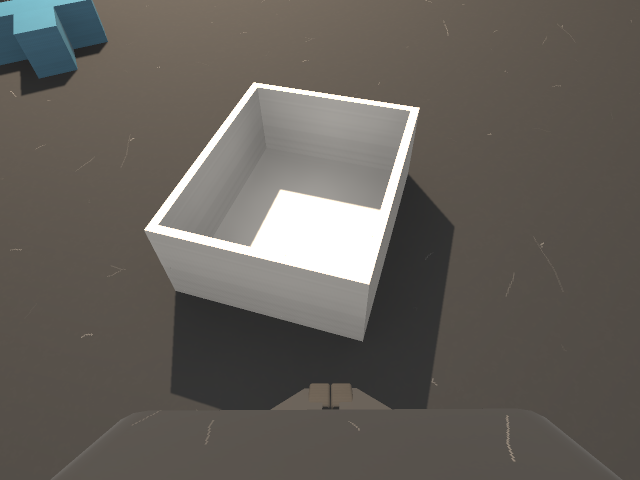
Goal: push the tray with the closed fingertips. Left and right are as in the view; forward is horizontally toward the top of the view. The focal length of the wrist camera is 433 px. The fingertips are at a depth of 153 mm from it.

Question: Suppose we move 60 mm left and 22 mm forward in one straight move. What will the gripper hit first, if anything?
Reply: Nothing

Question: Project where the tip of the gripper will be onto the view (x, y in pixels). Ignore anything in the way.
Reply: (176, 343)

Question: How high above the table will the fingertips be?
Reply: 19 mm
